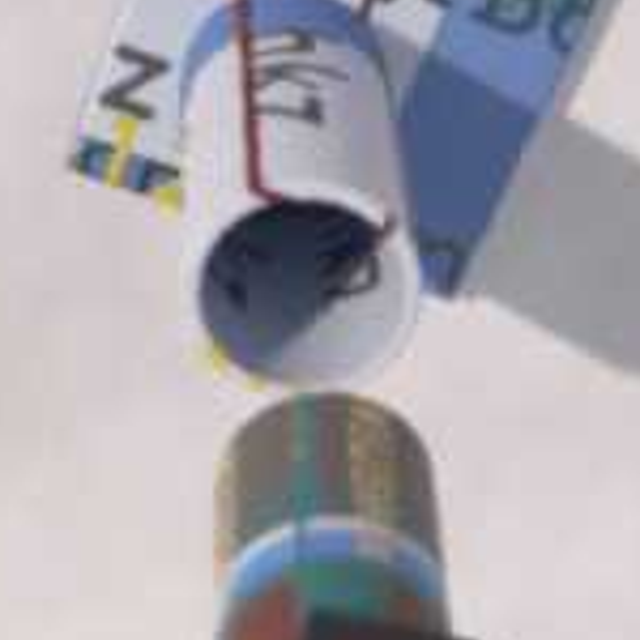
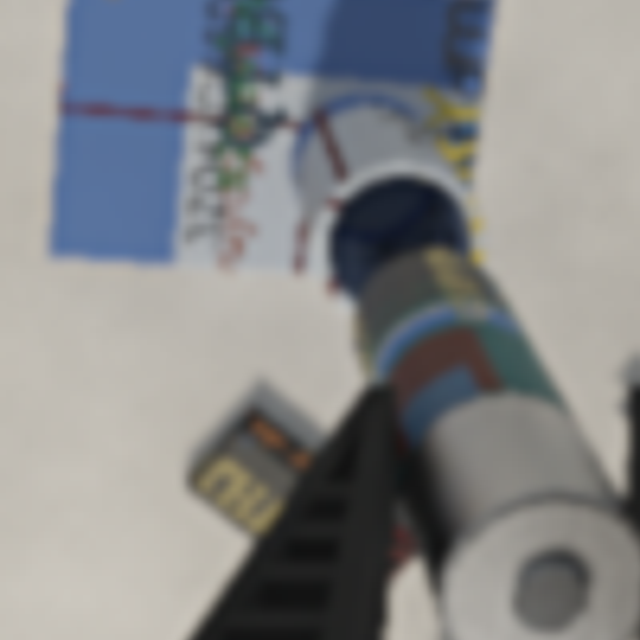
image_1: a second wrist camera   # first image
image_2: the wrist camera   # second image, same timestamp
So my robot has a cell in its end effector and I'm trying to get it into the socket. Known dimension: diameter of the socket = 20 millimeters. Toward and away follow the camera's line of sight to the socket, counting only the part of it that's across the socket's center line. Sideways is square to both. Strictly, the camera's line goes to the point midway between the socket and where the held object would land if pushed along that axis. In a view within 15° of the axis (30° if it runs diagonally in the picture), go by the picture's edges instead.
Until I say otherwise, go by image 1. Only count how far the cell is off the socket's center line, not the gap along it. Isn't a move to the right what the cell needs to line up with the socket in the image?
No
